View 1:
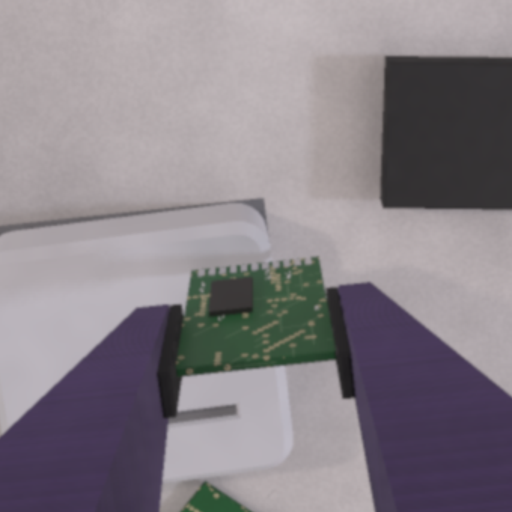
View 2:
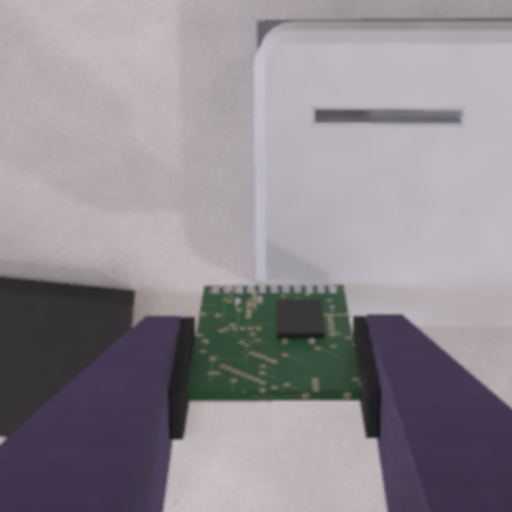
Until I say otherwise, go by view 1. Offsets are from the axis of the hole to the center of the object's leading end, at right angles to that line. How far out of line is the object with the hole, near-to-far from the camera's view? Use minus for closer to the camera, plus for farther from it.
-31.4 mm
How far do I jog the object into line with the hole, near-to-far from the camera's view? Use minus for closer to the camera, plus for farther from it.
+31.4 mm
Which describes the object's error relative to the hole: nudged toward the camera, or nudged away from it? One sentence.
It's nudged toward the camera.
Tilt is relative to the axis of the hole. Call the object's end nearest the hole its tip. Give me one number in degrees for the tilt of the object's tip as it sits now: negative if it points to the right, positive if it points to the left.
-3°
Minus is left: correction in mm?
-17.1 mm
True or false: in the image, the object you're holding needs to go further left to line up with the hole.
True
